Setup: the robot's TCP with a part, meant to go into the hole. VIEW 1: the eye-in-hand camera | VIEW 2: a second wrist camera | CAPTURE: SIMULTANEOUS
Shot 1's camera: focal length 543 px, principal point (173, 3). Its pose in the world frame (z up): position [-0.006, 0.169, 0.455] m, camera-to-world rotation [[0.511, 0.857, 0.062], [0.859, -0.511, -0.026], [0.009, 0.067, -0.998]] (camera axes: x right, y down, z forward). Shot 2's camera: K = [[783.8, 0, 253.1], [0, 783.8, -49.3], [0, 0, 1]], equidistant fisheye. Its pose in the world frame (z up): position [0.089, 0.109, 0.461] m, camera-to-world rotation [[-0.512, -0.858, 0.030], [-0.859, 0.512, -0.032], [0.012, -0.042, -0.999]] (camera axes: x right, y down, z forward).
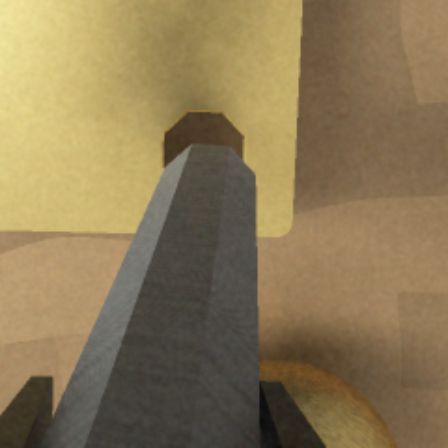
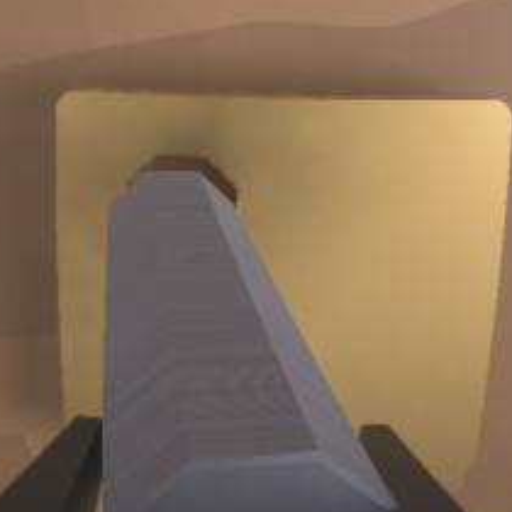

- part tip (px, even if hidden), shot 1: (209, 188)
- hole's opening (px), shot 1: (203, 152)
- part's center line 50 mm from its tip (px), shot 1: (188, 291)
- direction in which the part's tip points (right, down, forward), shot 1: [0.15, -0.06, 0.99]
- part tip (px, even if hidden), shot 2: (171, 229)
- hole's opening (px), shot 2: (180, 210)
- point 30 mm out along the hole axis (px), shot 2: (169, 253)
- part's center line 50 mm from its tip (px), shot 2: (194, 333)
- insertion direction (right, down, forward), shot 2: [-0.01, 0.04, 1.00]
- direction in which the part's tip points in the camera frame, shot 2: [-0.17, 0.03, 0.99]
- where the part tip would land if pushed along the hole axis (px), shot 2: (179, 200)
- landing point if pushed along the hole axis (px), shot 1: (204, 160)

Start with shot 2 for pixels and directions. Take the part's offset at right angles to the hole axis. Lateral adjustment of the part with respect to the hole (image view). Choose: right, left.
Right

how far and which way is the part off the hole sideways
0.9 mm left

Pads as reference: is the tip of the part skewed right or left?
left

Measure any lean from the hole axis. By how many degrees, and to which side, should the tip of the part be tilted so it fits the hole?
9° to the right

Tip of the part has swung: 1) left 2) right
1

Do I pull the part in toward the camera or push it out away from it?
Push it out away from the camera, 2.5 mm.

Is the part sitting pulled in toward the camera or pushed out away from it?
Pulled in toward the camera, 2.5 mm.
